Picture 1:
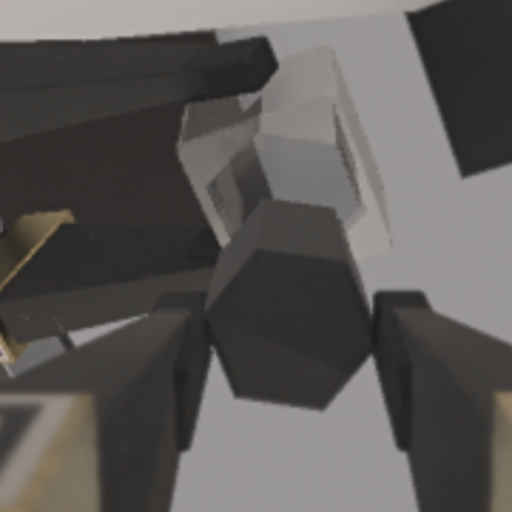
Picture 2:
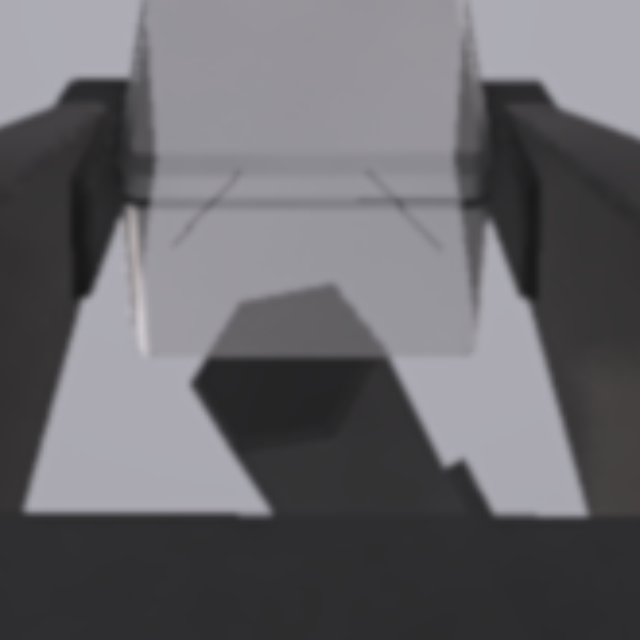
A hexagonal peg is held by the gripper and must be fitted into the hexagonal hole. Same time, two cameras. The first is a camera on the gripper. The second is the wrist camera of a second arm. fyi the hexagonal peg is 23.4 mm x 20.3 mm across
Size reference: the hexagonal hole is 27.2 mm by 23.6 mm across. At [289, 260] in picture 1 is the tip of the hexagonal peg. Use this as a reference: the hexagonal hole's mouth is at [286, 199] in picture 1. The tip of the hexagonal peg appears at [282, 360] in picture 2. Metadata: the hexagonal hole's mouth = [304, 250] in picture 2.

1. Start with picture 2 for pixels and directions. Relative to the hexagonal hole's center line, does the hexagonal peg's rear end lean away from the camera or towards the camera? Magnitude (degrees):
7° away
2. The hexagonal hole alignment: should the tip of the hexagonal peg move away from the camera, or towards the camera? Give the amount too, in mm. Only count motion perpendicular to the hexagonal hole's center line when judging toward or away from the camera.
0 mm
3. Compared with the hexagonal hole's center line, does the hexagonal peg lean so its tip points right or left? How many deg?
19° left
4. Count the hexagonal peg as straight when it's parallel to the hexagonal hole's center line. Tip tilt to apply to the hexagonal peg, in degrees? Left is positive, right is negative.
-19°
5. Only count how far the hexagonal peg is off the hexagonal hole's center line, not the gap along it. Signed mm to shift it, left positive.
-3 mm
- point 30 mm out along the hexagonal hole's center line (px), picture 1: [286, 292]
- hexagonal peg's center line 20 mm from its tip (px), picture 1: [290, 289]
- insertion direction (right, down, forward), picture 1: [0.04, -0.49, 0.87]
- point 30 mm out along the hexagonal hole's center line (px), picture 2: [304, 436]
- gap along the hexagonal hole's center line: 17 mm
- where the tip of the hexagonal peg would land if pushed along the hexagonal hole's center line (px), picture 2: [280, 252]
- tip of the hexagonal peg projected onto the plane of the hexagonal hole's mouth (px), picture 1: [290, 211]
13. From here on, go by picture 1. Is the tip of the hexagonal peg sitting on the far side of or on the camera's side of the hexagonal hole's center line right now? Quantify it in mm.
3 mm to the far side
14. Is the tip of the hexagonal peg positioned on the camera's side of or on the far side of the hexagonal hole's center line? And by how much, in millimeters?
3 mm to the far side
